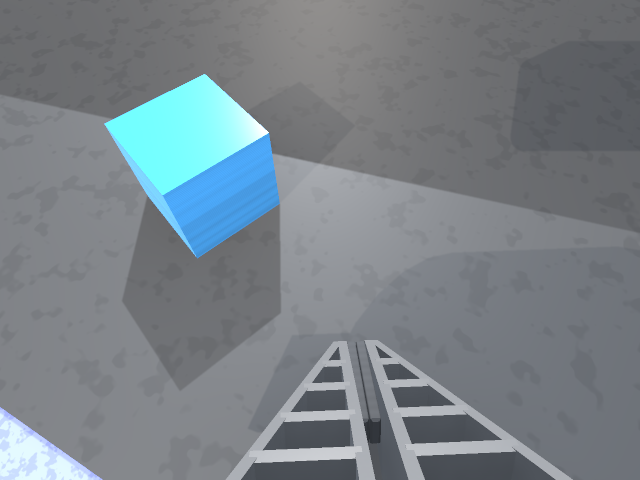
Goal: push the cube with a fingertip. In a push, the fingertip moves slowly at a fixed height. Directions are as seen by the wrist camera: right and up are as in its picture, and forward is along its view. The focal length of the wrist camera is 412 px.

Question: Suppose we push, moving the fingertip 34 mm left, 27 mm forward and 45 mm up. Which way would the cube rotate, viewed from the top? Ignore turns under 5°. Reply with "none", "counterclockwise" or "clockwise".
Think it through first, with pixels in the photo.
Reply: The push goes from (355, 351) to (247, 196).
In the photo, it goes mostly up.
The center of mass is at (200, 167). Projected to the push's height, it's at (209, 189).
The push's line passes right of the center of mass.
Pushing up, right of the center of mass, turns it counterclockwise.
Answer: counterclockwise

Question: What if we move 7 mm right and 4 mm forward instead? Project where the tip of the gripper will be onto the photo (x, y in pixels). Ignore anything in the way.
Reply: (378, 347)
